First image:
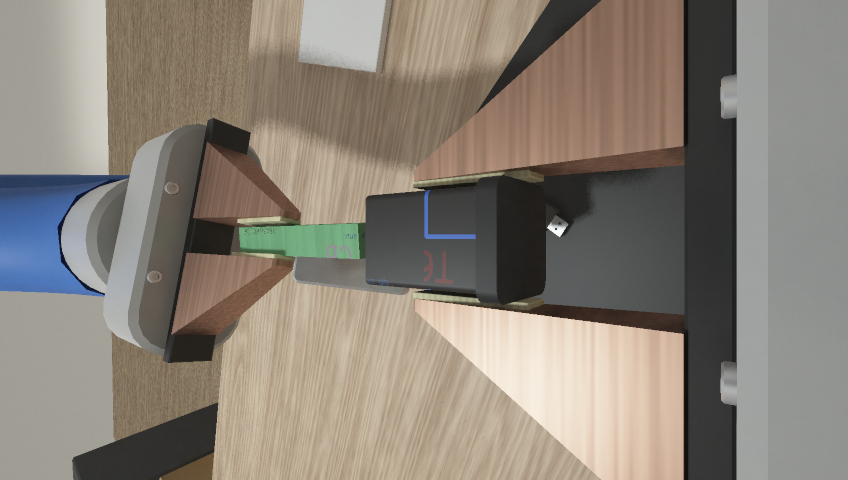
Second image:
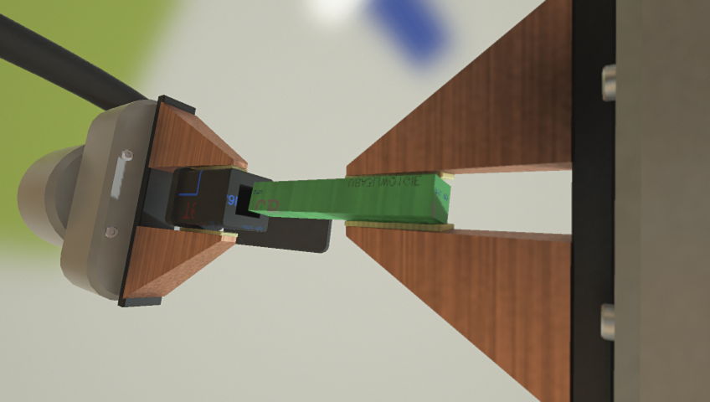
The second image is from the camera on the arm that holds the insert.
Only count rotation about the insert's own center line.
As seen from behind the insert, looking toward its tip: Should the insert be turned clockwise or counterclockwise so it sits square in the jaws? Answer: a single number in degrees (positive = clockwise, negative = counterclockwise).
-14.4
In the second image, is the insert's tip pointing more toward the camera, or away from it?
Away
